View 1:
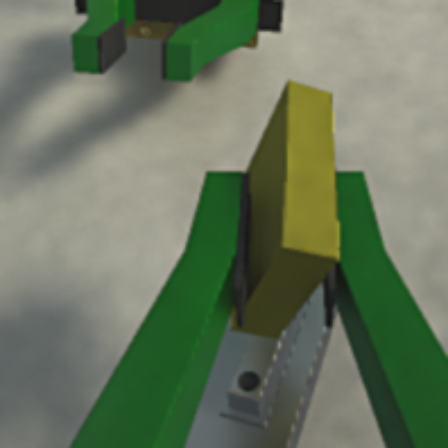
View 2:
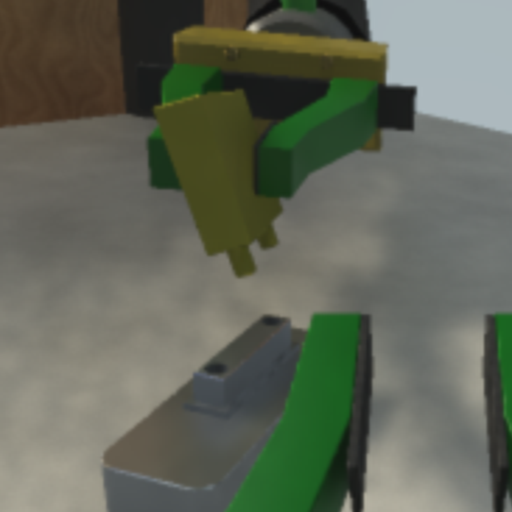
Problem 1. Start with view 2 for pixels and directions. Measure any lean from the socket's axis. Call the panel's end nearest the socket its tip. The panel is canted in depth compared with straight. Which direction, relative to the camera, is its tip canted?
Toward the camera

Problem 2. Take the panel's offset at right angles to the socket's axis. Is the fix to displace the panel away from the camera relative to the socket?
Yes

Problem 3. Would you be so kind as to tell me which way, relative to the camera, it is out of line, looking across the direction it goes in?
Toward the camera

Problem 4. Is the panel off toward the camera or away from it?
toward

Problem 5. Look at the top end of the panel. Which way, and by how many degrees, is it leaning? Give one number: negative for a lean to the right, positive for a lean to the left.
+18°

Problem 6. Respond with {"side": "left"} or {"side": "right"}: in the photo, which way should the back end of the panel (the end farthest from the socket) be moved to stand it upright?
{"side": "right"}

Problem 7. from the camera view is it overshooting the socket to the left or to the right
to the right

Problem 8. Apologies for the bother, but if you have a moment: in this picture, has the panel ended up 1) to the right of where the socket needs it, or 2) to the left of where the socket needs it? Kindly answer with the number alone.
1
